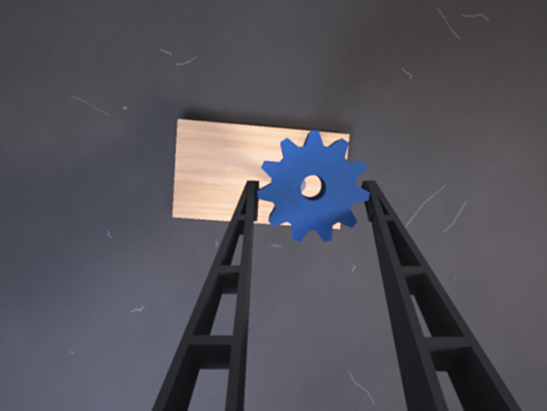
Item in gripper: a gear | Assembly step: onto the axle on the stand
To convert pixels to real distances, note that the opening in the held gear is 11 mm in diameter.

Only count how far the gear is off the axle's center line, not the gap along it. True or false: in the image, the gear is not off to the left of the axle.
True
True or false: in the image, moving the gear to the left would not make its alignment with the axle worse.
True
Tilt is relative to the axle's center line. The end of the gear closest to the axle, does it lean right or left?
It leans right.
